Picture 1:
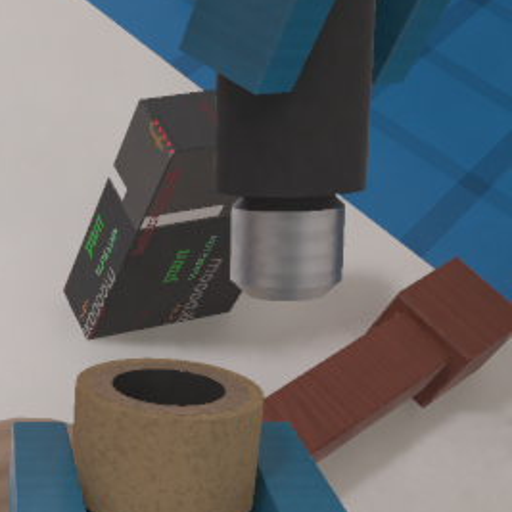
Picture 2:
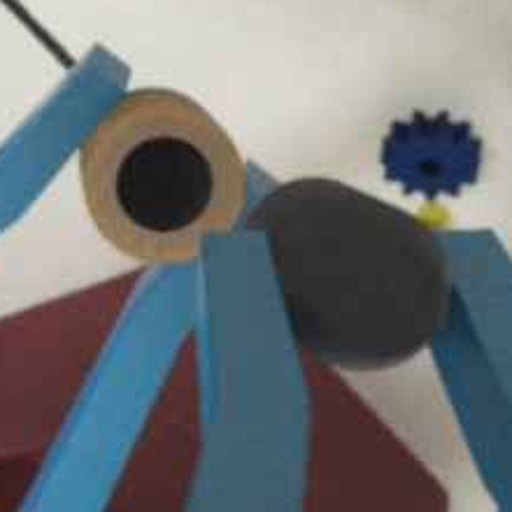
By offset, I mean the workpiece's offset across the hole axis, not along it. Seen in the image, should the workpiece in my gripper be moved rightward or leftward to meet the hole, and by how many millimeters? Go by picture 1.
Leftward, 13.6 mm
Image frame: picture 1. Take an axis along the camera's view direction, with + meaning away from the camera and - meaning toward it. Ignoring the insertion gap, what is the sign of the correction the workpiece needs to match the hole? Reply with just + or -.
-
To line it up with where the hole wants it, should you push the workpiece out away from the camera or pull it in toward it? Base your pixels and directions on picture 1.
Pull in
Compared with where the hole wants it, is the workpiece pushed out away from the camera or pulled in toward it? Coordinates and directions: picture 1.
Pushed out
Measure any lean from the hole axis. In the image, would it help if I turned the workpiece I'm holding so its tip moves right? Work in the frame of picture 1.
No
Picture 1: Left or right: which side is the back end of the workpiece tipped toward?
Left
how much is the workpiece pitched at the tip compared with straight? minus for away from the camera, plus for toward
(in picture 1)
+2.7°
